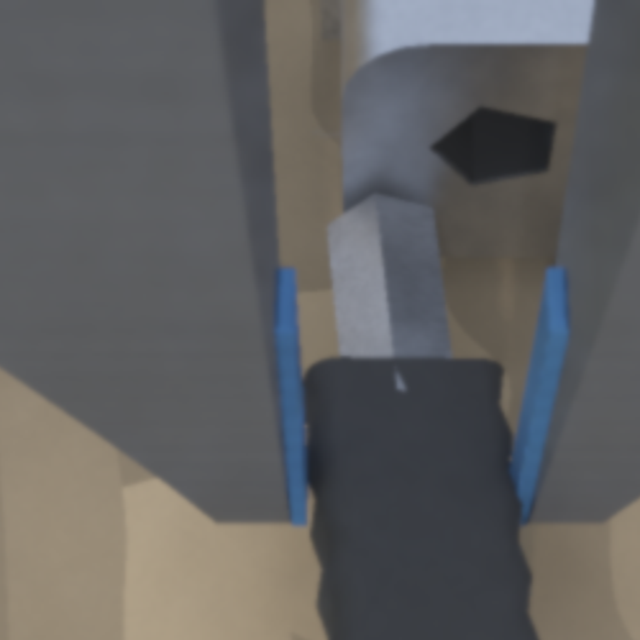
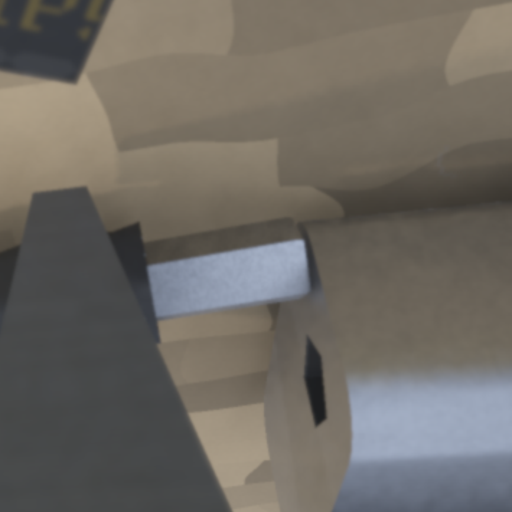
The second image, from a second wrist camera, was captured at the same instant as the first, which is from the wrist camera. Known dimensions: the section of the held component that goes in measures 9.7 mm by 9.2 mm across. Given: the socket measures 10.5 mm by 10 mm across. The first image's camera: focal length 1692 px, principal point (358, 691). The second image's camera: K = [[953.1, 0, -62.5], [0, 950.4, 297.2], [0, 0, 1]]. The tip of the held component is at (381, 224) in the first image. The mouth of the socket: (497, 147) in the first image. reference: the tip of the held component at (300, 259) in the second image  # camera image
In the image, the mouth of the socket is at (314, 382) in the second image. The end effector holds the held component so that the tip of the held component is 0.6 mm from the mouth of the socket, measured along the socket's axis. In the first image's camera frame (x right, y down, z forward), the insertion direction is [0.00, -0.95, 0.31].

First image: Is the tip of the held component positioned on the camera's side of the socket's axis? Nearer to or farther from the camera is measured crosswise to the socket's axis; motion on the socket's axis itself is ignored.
No
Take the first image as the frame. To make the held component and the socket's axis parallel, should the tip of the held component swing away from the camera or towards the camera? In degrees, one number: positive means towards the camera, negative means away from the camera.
1
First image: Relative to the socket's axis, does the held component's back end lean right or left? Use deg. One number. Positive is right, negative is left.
5
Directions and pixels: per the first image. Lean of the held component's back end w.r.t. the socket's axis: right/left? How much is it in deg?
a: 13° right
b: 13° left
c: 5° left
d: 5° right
d
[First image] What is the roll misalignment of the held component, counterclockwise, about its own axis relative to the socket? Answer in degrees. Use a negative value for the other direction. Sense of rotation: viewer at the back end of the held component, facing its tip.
-10
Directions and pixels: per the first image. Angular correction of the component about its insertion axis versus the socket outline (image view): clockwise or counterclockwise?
counterclockwise
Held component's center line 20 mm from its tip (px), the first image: (404, 420)
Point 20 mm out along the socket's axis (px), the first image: (503, 358)
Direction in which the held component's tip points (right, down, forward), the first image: [-0.09, -0.94, 0.33]
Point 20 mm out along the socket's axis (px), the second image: (136, 395)
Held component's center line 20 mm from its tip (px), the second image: (122, 289)
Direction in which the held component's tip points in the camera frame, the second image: [0.96, -0.17, -0.22]
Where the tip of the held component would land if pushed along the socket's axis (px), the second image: (306, 259)
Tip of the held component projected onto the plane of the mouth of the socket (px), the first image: (381, 218)
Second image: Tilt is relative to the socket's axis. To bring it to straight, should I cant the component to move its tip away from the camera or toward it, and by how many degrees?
Tip away from the camera, 4°
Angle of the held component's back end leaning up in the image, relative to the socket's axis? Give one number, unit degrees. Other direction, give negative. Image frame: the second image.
-4
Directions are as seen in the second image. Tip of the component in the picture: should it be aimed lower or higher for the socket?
lower
